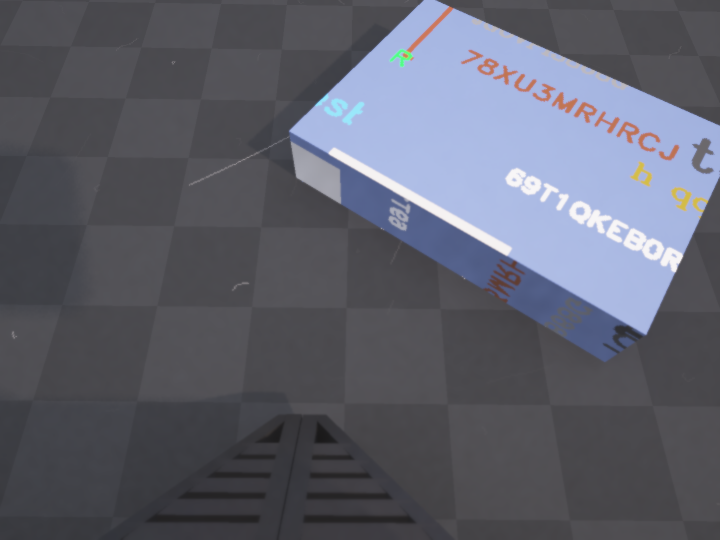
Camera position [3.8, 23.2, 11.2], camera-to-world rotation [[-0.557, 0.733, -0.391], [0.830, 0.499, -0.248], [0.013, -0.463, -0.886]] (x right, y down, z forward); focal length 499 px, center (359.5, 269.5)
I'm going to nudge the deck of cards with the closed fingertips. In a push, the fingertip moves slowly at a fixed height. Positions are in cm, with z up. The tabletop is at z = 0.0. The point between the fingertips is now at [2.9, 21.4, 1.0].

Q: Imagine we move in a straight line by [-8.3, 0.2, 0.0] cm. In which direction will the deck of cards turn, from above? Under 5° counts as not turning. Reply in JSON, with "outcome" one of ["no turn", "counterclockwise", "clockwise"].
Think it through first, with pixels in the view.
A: The push goes from [302, 431] to [497, 163].
In the view, it goes mostly up.
The center of mass is at [505, 157].
The push's line passes through the center of mass.
Pushing up, through the center of mass, slides it with almost no turn.
Answer: {"outcome": "no turn"}
